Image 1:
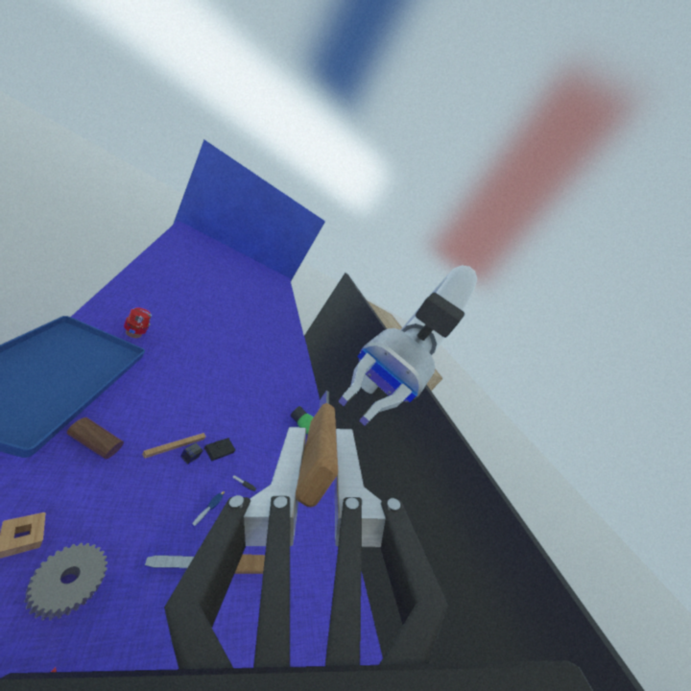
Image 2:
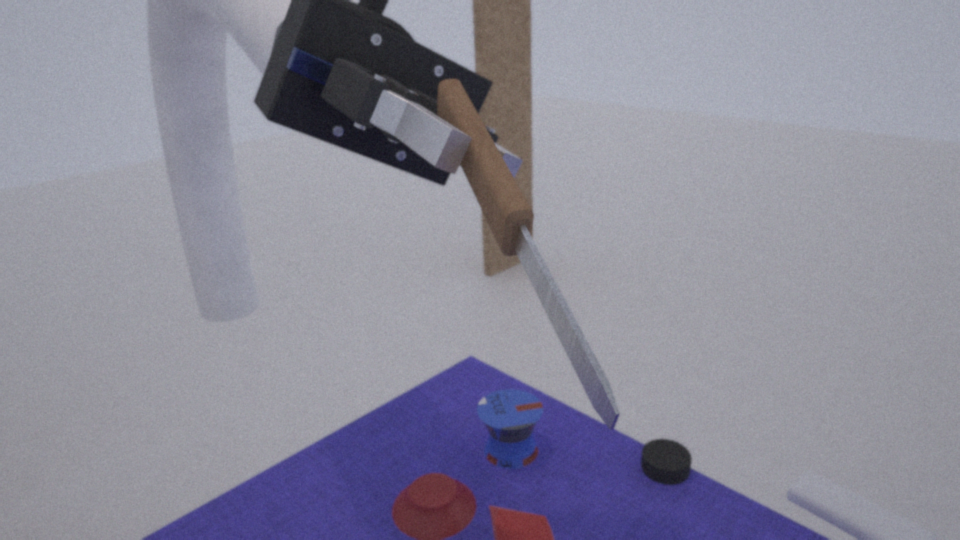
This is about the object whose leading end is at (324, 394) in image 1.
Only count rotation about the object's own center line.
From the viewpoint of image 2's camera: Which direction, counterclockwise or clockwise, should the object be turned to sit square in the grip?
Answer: clockwise
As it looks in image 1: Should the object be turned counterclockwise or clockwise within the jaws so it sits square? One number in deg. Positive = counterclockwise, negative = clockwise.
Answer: 31
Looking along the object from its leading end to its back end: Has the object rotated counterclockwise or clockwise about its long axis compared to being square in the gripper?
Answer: counterclockwise
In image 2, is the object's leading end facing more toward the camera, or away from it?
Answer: toward
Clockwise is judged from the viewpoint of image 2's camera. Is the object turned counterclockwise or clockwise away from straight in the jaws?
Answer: counterclockwise
